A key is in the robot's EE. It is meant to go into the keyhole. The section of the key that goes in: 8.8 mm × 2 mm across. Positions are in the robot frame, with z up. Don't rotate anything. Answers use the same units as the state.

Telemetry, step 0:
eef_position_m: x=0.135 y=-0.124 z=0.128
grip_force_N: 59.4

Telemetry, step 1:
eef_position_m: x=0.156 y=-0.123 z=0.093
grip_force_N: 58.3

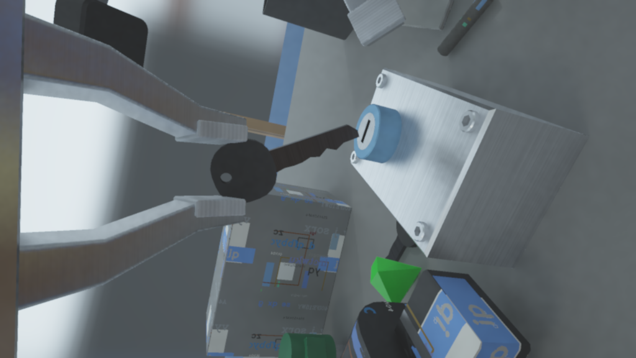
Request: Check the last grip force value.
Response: 58.3 N
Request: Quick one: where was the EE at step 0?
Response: x=0.135 y=-0.124 z=0.128
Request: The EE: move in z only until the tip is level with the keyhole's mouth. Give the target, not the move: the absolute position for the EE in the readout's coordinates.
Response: x=0.156 y=-0.123 z=0.088
